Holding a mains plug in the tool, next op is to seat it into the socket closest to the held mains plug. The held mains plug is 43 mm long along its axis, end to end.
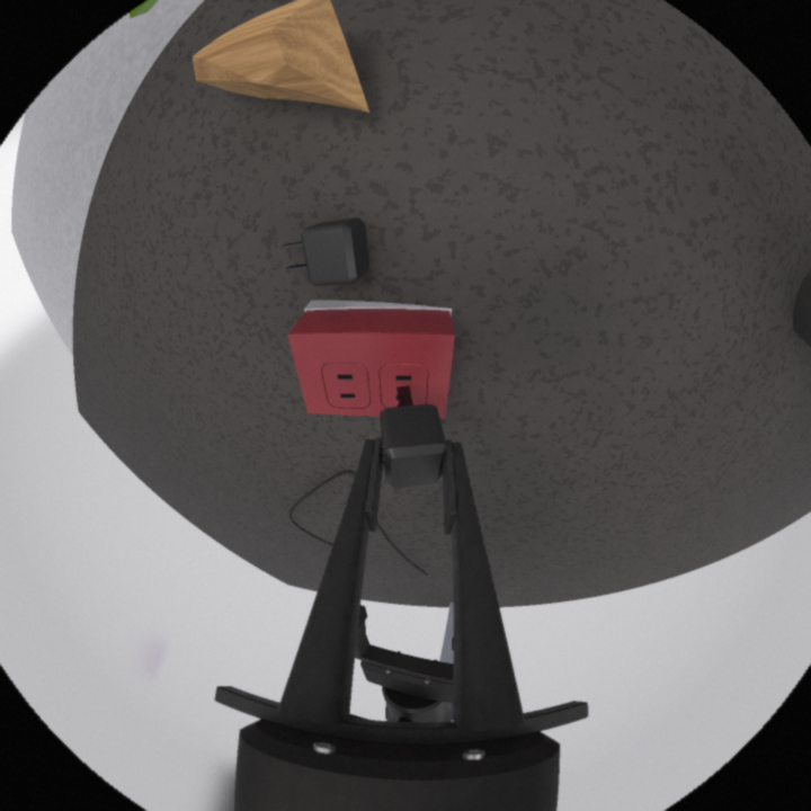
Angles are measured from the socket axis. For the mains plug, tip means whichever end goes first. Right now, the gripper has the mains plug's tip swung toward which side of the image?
Left
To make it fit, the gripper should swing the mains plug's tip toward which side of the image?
Right
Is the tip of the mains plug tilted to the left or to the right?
The tip is tilted to the left.
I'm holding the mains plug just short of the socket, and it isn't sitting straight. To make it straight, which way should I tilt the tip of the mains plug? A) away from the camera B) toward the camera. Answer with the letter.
A
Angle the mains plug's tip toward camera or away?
away
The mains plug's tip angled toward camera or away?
toward
